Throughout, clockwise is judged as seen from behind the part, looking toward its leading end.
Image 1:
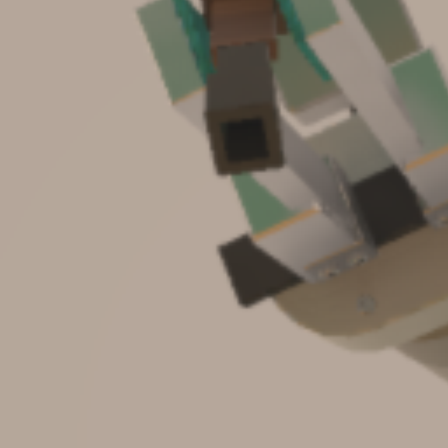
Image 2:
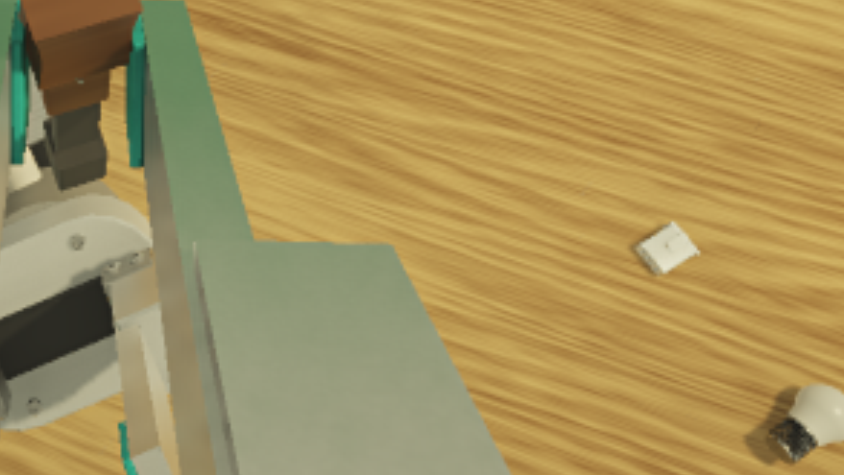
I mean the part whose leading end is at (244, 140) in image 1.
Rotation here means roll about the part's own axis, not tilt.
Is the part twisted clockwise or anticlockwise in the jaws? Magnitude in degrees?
18° anticlockwise
